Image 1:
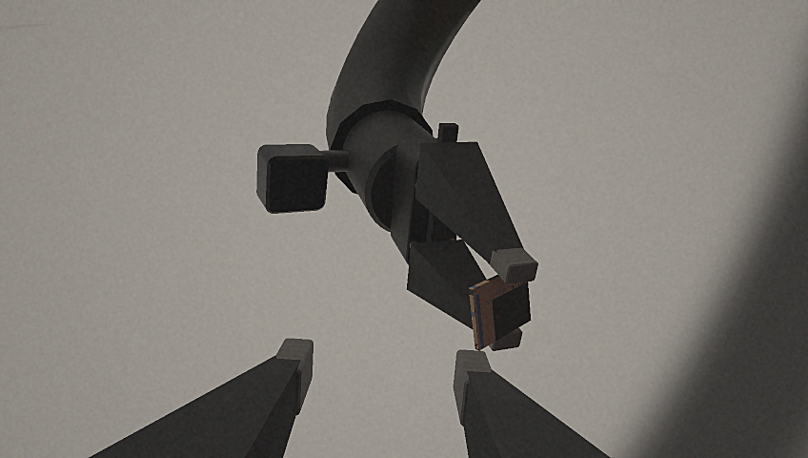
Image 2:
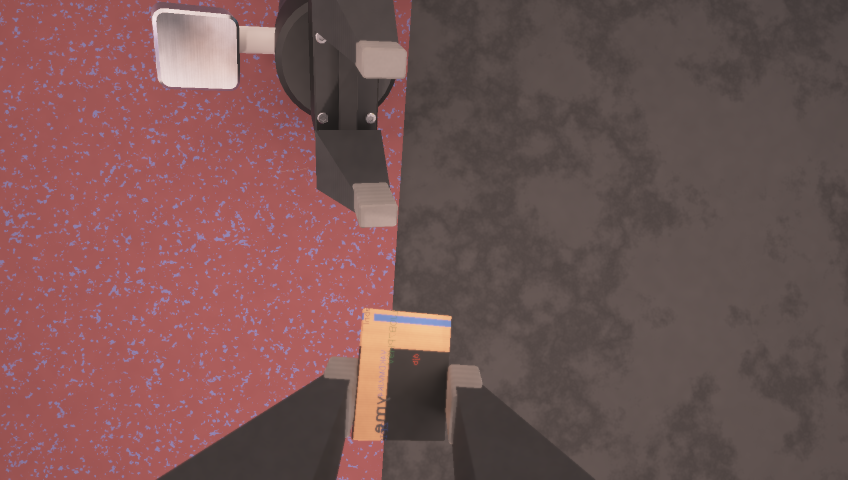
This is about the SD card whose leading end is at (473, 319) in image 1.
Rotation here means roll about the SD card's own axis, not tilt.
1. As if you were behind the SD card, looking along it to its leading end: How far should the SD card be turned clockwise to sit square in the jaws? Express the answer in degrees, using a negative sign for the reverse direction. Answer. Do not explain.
-17.9
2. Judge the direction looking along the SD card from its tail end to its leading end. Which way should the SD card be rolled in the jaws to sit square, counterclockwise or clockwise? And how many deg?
17.9° counterclockwise
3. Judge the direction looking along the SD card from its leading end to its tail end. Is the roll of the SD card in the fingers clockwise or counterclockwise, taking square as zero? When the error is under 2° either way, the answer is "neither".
counterclockwise
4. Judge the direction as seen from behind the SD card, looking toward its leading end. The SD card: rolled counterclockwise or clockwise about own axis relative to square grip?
clockwise
